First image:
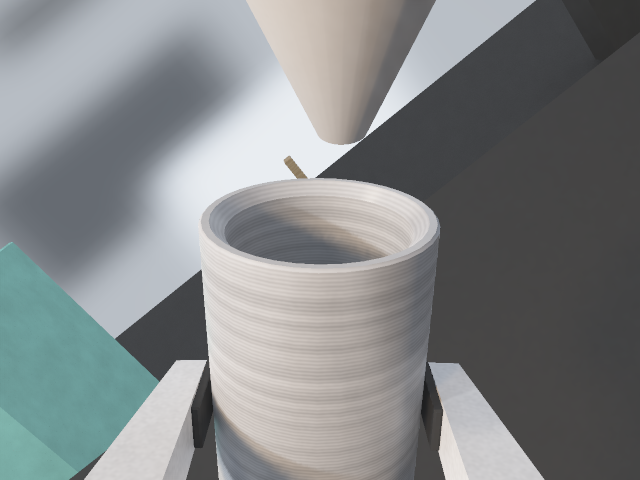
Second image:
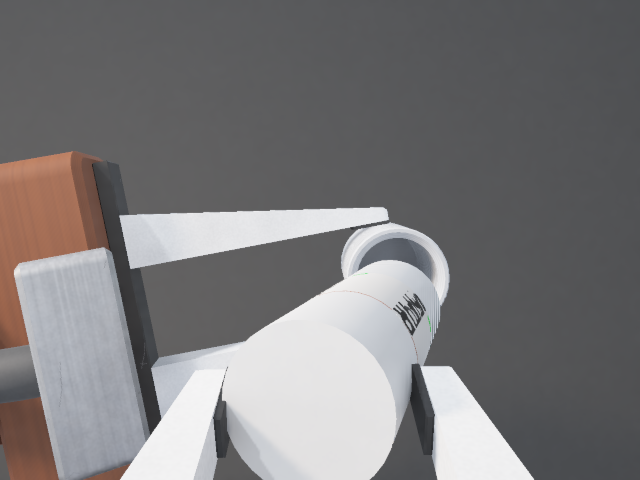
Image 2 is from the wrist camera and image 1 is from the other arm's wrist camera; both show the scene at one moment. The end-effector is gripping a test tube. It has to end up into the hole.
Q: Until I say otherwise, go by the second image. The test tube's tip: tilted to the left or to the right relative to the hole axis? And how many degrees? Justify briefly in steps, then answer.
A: Tip at (403, 293)
50 mm back along its center line: (372, 330)
If it were straight, that would be at (434, 329)
The difference has a component of 61.2 px to the left
At about 4.41 px/mm, that's 61.2 / 4.41 = 13.9 mm
Its rear end leans asin(13.9 / 50) = 16° that way, so its tip points to the right
So: 16° right
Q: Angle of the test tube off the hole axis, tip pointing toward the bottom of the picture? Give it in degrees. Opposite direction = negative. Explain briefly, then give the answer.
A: Tip at (403, 293)
50 mm back along its center line: (372, 330)
If it were straight, that would be at (434, 329)
The difference has a component of 2.6 px toward the bottom of the picture
At about 4.35 px/mm, that's 2.6 / 4.35 = 0.6 mm
Its rear end leans asin(0.6 / 50) = 1° that way, so its tip points toward the top of the picture
So: -1
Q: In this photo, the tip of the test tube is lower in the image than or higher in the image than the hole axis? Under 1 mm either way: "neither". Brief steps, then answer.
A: Tip at (403, 293), hole at (398, 279)
Gap along the axis ≈ 12.3 mm
Pushed straight in, it lands at (398, 287)
Its miss has a component of 8.8 px toward the bottom of the picture
Scale that way ≈ 3.0 px/mm
Offset = 8.8 / 3.0 = 2.9 mm
So: lower
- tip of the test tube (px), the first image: (341, 131)
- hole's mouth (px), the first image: (319, 215)
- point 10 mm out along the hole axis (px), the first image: (320, 146)
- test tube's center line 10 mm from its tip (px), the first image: (341, 59)
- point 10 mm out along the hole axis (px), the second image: (402, 283)
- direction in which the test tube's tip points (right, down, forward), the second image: [0.28, -0.08, 0.96]
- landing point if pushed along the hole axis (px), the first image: (339, 216)
